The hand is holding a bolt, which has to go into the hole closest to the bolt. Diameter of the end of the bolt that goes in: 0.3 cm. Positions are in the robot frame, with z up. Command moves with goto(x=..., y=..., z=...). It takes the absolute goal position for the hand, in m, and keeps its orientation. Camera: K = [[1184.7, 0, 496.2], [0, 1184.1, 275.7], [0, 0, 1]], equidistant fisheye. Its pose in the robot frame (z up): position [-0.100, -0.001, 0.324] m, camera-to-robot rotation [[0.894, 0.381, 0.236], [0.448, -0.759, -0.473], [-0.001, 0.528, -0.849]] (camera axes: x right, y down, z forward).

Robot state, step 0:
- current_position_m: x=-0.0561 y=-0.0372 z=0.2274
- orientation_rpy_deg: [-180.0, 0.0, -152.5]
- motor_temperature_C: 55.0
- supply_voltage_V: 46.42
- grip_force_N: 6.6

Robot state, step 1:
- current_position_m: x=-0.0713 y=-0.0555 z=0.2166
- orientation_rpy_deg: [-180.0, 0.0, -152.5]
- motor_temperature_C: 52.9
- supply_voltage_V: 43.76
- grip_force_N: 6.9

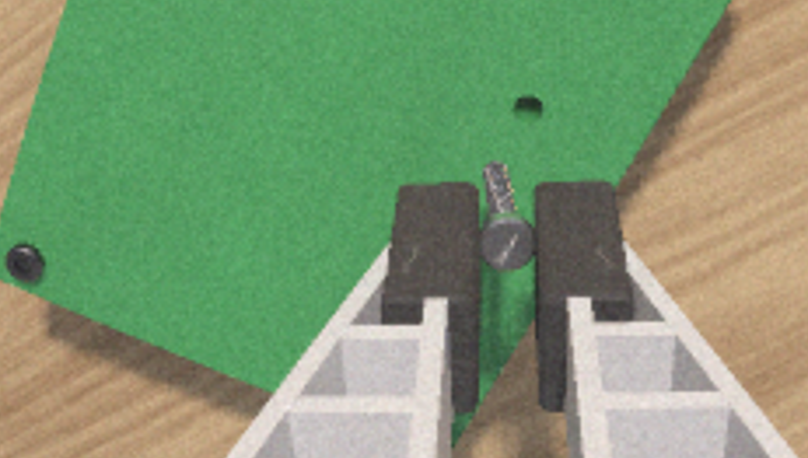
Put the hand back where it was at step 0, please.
goto(x=-0.0561, y=-0.0372, z=0.2274)
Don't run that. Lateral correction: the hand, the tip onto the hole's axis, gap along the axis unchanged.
goto(x=-0.0694, y=-0.0505, z=0.2166)
